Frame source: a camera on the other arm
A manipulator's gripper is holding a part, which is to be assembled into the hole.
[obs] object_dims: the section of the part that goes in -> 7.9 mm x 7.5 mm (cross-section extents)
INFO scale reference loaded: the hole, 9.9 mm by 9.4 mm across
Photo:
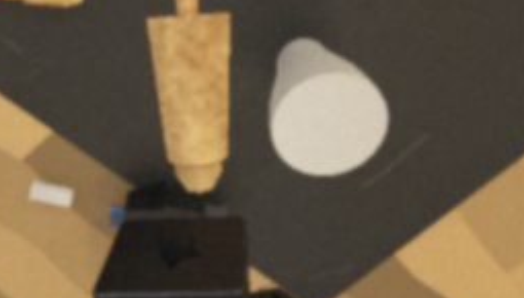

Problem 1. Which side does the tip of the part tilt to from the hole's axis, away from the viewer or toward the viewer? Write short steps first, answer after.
If it were straight, the part would be seen about 65° from end-on
It's seen about 72° from end-on
Its rear end leans 72 - 65 = 7° away from the viewer, so its tip points toward the viewer
So: Toward

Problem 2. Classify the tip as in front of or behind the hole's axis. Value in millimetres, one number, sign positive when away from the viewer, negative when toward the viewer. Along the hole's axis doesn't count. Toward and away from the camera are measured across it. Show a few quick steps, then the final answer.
Tip at (199, 188), hole at (175, 251)
Gap along the axis ≈ 2.0 mm
Pushed straight in, it lands at (200, 199)
Its miss has a component of 48.4 px away from the viewer
Scale that way ≈ 2.95 px/mm
Offset = 48.4 / 2.95 = 16.4 mm
So: 16.4

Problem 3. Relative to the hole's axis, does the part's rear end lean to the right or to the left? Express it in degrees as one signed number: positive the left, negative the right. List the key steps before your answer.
Tip at (199, 188)
30 mm back along its center line: (187, 12)
If it were straight, that would be at (183, 14)
The difference has a component of 5.6 px to the right
At about 6.32 px/mm, that's 5.6 / 6.32 = 0.9 mm
Its rear end leans asin(0.9 / 30) = 2° that way, so its tip points to the left
So: -2

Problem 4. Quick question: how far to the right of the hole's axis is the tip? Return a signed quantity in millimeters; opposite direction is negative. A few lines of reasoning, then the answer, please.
Tip at (199, 188), hole at (175, 251)
Gap along the axis ≈ 2.0 mm
Pushed straight in, it lands at (200, 199)
Its miss has a component of 30.9 px to the right
Scale that way ≈ 6.14 px/mm
Offset = 30.9 / 6.14 = 5.0 mm
So: 5.0
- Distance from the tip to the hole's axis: 17.2 mm
